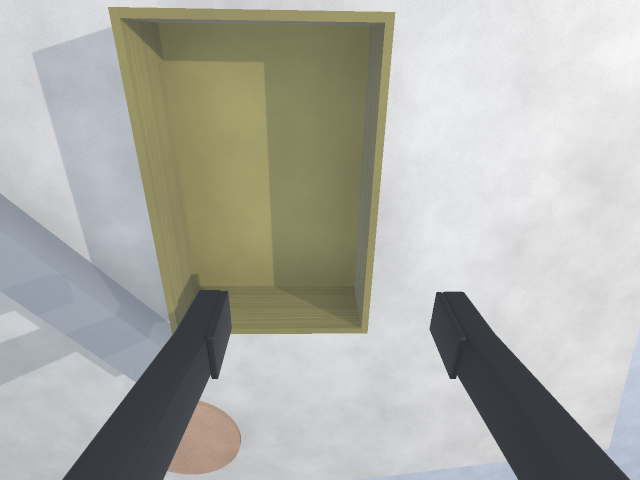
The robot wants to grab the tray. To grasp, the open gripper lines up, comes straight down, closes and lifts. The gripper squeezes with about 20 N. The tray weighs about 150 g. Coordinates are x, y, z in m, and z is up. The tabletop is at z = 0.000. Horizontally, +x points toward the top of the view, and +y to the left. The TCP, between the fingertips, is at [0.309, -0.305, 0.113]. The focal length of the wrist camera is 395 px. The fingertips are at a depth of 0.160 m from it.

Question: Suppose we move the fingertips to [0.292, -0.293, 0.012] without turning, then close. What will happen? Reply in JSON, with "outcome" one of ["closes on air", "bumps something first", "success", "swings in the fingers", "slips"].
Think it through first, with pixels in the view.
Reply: Open fingertips: [242, 237] and [368, 238]
Their height above the table: 0.012 m
Way in: clear.
The fingers overlap it by 0.038 m from their tips.
Width at the pads: 0.005 m
Once gripped, the pads press on it head-on.
Weight: about 150 g
Center of mass: [269, 182], 0.070 m horizontally from the middle of where it's gripped
The pads can hold that.
Answer: {"outcome": "success"}

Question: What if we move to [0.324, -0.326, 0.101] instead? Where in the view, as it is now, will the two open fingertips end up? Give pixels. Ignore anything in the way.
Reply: [281, 262] and [477, 263]

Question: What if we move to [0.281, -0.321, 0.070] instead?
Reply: [279, 304] and [431, 305]

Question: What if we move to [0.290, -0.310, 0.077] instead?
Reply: [255, 296] and [416, 297]

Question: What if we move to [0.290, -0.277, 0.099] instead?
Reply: [176, 326] and [357, 327]
